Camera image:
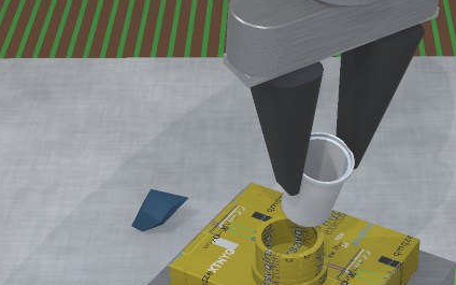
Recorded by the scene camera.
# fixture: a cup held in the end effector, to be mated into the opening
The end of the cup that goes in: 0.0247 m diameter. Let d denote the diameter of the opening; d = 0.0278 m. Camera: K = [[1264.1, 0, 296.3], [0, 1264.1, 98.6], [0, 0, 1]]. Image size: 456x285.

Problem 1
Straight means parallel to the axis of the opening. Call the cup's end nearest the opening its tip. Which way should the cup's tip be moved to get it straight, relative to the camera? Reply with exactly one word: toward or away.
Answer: toward
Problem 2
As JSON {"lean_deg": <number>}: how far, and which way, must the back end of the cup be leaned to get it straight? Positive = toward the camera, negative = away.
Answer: {"lean_deg": -17}
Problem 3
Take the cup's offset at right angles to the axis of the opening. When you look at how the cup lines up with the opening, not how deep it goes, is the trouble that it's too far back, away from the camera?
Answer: Yes
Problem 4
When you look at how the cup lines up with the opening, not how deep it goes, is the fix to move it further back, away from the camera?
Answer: No
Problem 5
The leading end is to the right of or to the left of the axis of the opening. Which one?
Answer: right
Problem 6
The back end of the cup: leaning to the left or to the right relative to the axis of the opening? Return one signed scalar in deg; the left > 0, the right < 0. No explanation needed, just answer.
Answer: -11
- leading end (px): [306, 205]
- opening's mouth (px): [289, 236]
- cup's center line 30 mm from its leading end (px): [318, 169]
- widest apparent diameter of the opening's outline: 56 px
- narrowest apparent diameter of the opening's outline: 35 px
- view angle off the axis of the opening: 51°
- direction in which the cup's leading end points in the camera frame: [-0.19, 0.64, 0.75]
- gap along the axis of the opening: 14 mm
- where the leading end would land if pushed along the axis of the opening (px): [306, 229]
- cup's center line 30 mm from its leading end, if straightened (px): [306, 155]
